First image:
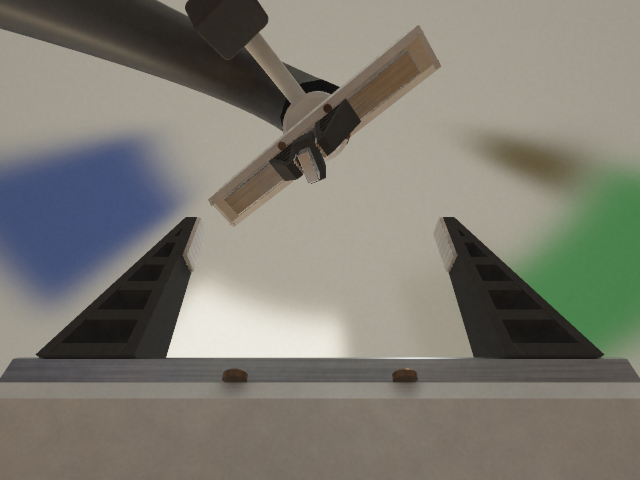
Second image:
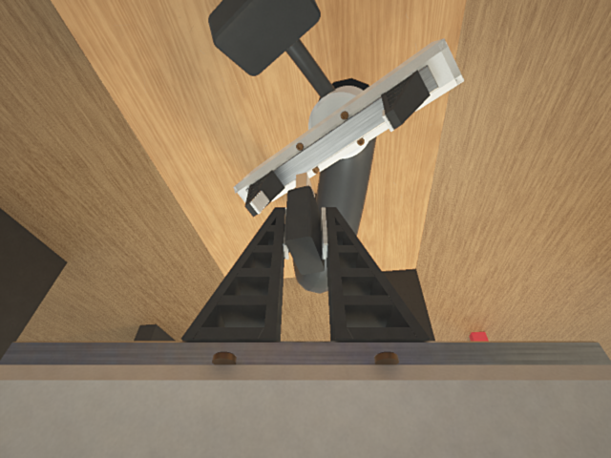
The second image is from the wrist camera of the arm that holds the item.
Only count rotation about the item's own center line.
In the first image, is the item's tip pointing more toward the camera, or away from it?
Toward
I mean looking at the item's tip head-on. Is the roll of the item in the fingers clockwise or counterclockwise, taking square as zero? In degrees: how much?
15.8° clockwise
